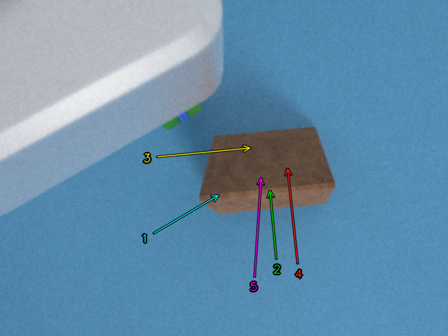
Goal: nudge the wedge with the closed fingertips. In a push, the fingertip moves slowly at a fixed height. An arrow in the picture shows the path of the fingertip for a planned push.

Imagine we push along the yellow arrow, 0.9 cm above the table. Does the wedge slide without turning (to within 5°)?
No

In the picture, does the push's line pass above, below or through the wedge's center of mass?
Above it

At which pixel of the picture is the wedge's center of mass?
[268, 174]

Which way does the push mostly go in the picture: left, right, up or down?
right

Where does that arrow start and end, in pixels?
From [157, 156] to [249, 148]
